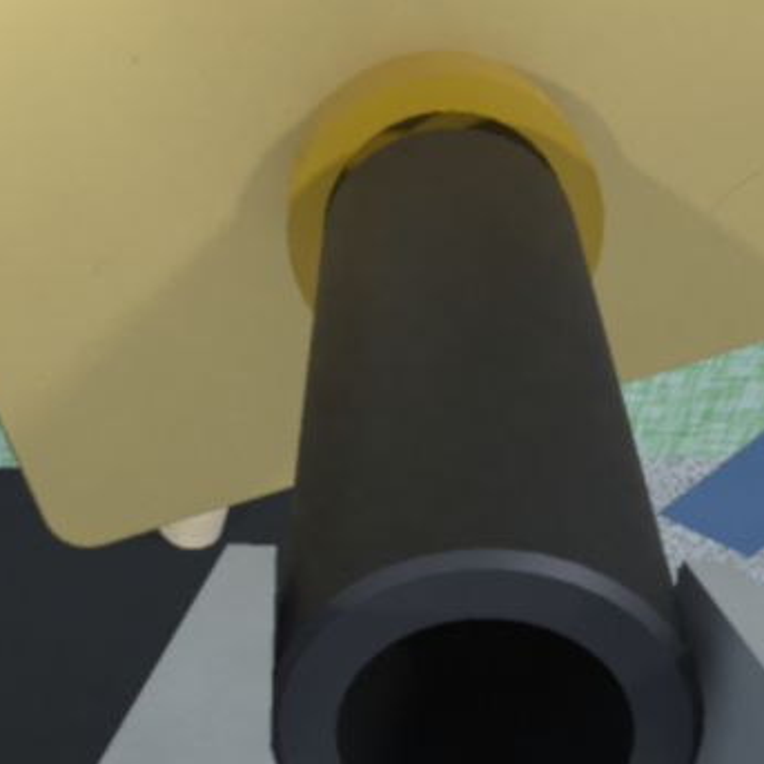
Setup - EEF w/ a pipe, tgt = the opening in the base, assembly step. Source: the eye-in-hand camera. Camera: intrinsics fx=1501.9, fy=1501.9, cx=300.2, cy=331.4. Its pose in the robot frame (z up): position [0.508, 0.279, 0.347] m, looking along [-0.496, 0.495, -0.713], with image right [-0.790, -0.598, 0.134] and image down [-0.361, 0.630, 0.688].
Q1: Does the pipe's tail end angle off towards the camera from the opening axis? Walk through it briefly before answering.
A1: If it were straight, the pipe would be seen about 19° from end-on
It's seen about 24° from end-on
Its tail end leans 24 - 19 = 5° away from the camera, so its leading end points towards the camera
So: no
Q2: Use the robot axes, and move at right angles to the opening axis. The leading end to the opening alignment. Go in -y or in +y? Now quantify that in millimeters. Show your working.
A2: Move right ≈ 0.2 mm, along [-0.59, -0.81, 0.01]
Move away from the camera ≈ 1.2 mm, along [-0.73, 0.54, 0.41]
y: 0.2 × -0.81 + 1.2 × 0.54 = 0.5 mm
So: +y, 0.5 mm
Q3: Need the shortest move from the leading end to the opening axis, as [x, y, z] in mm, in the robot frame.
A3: [-1.0, 0.5, 0.5]
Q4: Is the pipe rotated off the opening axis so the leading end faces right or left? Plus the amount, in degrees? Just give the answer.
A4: right, 5°
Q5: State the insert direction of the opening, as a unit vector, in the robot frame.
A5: [-0.34, 0.24, -0.91]
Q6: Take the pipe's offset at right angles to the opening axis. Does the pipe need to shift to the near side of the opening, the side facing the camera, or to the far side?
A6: far
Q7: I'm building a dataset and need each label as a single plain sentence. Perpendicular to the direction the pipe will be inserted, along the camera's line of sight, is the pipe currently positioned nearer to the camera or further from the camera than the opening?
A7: It is positioned nearer to the camera.
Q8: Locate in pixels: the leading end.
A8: (448, 249)
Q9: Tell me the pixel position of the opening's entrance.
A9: (445, 231)
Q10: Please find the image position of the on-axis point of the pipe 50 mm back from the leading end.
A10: (465, 474)
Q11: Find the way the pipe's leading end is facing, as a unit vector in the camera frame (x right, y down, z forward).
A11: [0.06, -0.45, 0.89]
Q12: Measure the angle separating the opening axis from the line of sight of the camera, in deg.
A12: 18°
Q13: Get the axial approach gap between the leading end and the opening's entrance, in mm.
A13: 10.6 mm
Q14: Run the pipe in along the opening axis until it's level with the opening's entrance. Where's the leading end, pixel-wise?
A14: (441, 223)
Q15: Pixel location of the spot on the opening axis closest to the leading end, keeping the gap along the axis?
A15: (453, 257)
